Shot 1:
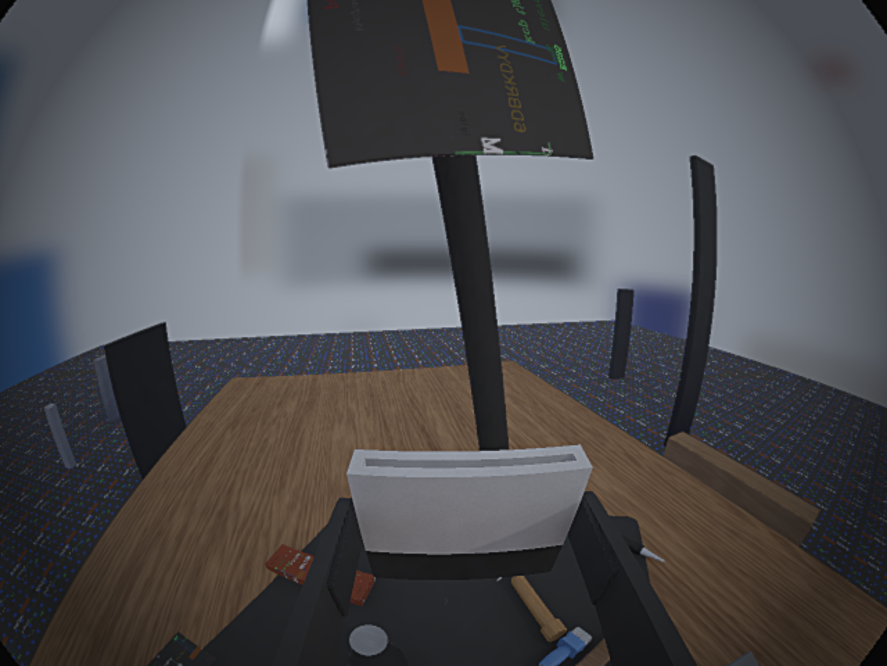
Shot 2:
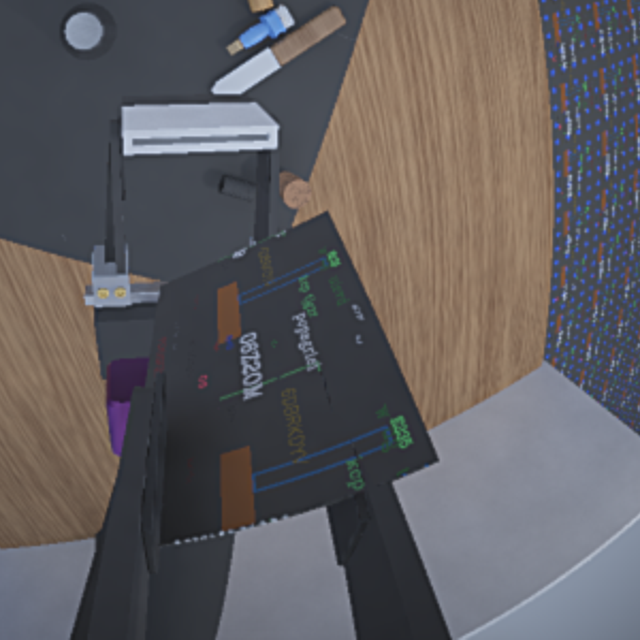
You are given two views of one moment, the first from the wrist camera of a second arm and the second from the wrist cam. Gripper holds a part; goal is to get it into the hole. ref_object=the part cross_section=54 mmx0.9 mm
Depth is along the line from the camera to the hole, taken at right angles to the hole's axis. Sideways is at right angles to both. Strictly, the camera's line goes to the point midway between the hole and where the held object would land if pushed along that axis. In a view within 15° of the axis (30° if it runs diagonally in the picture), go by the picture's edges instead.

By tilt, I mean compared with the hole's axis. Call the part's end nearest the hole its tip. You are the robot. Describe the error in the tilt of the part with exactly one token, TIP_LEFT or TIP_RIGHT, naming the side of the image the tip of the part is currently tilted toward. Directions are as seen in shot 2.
TIP_RIGHT

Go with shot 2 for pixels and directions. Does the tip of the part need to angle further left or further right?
Further left

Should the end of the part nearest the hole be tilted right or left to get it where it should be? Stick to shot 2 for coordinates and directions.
left

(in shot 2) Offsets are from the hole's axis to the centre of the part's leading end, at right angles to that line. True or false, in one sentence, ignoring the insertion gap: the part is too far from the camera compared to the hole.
True, it is too far from the camera.

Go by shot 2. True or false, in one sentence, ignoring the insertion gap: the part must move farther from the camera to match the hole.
False, it must not move farther from the camera.

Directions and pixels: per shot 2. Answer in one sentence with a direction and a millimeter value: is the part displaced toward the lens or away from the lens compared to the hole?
It is displaced 9 mm away from the lens.

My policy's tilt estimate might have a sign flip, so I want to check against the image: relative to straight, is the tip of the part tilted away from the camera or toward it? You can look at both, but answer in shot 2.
The tip is tilted away from the camera.

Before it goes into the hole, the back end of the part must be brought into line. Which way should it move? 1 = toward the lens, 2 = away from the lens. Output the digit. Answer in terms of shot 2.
2

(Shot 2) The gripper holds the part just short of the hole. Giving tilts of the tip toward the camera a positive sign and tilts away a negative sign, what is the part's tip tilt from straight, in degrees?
-5°

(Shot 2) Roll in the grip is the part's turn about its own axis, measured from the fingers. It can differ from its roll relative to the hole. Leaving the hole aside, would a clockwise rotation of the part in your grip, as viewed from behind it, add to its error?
No

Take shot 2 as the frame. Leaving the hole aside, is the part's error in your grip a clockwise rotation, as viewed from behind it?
No

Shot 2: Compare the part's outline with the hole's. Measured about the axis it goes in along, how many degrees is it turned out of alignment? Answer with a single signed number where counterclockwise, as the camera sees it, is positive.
+29 degrees
